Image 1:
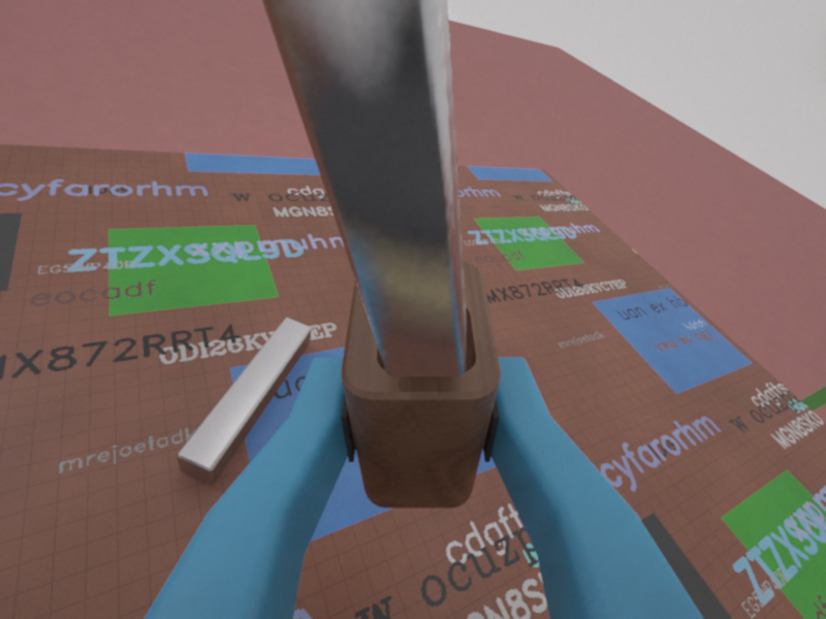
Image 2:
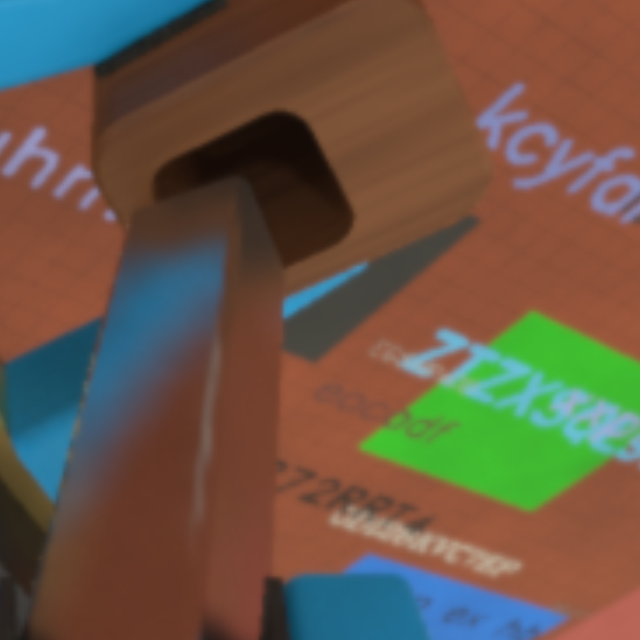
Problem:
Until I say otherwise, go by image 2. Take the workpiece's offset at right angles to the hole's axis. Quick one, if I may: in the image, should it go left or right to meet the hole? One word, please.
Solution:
right
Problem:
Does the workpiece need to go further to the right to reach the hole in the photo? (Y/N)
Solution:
Y
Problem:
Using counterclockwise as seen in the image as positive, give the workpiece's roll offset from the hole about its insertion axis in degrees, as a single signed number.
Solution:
-5.4
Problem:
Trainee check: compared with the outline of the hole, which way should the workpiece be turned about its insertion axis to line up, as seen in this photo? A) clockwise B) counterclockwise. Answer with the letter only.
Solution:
B
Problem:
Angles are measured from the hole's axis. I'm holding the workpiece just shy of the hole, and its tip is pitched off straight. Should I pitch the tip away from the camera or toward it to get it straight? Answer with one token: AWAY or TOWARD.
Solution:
TOWARD
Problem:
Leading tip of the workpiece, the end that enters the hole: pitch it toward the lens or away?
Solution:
Toward the lens
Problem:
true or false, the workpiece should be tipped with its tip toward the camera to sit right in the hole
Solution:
true
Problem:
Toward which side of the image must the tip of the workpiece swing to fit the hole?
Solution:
Left
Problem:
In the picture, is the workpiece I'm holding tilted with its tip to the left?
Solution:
No
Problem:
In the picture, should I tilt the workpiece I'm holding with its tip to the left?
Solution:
Yes
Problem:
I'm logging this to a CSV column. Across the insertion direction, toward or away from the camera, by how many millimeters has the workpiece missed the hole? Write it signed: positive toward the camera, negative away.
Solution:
-2
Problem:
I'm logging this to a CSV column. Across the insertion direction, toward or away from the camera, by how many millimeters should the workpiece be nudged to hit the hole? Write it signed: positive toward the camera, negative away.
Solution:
2
